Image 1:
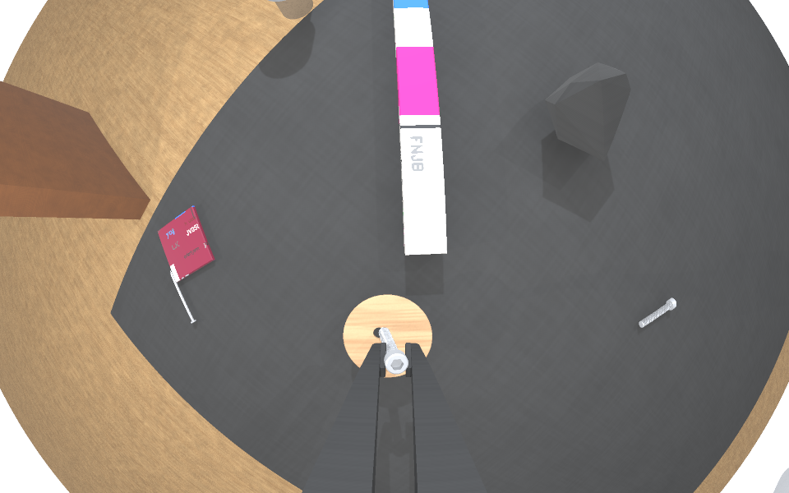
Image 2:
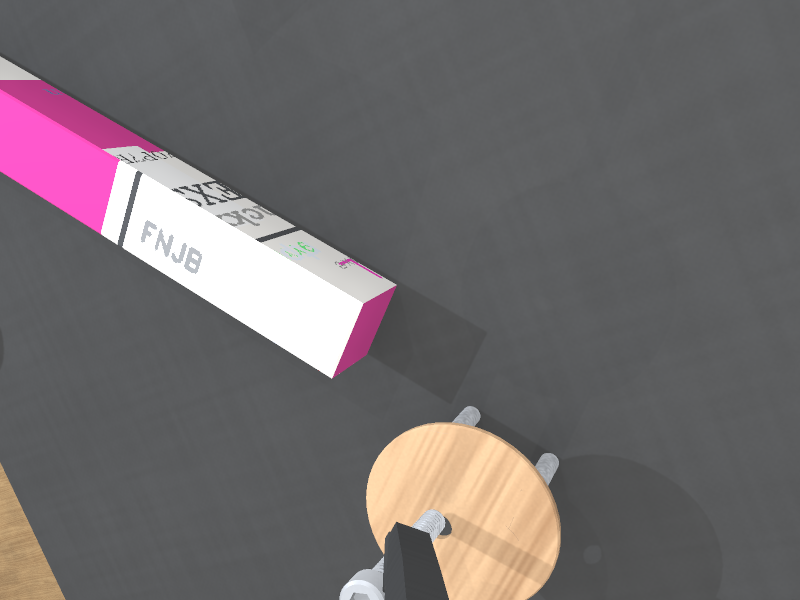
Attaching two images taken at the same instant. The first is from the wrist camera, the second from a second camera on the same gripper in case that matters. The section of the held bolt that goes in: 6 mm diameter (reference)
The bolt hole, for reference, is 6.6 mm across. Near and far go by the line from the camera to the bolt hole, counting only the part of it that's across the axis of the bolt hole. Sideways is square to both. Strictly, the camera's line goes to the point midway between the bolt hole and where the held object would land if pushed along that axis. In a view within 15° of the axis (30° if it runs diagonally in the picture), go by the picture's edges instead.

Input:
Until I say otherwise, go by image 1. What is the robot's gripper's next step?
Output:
Swing the held bolt's rear end 9 degrees left and 2 degrees away from the camera, pivoting on its tip. Move the held bolt 2.4 mm left and 1.9 mm away from the camera. Then guide it straight in.
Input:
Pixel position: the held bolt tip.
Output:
[383, 332]
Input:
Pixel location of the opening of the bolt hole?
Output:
[379, 333]
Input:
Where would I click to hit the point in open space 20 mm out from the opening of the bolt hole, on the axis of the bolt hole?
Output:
[377, 346]
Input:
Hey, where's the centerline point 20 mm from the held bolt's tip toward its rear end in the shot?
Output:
[389, 344]
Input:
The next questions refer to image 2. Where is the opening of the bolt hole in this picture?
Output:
[438, 526]
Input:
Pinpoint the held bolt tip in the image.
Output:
[433, 520]
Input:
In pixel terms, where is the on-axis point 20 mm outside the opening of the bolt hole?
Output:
[405, 572]
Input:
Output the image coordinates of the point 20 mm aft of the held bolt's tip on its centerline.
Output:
[404, 554]
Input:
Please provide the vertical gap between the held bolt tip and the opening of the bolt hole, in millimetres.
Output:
2.9
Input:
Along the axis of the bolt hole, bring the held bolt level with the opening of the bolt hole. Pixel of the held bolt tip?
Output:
[438, 515]
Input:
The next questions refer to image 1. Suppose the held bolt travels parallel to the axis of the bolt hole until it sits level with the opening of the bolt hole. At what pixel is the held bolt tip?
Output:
[384, 330]
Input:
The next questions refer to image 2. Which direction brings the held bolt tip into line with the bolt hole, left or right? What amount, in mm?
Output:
1.7 mm right
